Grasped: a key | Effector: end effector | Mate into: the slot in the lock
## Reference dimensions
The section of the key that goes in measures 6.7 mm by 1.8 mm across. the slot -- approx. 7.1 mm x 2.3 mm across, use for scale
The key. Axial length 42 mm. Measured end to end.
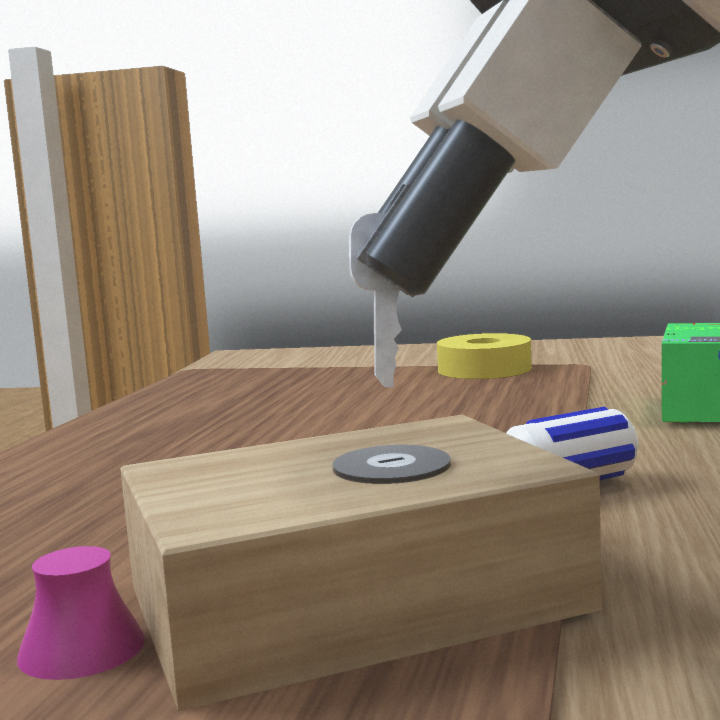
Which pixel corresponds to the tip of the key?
(388, 387)
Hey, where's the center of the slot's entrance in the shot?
(391, 460)
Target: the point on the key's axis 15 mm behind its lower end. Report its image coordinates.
(388, 326)
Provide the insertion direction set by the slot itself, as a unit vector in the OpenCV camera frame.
[0.06, 0.98, 0.17]
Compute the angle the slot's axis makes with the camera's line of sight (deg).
74
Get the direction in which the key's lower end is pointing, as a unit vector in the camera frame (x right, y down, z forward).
[0.01, 1.00, 0.05]
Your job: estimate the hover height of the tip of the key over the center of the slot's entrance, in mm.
21.2
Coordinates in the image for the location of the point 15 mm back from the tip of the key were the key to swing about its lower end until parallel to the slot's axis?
(385, 326)
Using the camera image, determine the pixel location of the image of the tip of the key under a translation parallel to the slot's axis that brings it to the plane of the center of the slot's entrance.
(393, 470)
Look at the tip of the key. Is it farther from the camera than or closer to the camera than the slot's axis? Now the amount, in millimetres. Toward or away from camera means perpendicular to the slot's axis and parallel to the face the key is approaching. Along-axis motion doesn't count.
9.3 mm closer
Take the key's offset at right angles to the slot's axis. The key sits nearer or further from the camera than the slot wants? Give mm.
Nearer, 9.3 mm.
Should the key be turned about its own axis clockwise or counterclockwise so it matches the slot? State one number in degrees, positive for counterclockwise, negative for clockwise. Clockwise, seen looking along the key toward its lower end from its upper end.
11
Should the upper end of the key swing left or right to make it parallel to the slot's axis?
Left
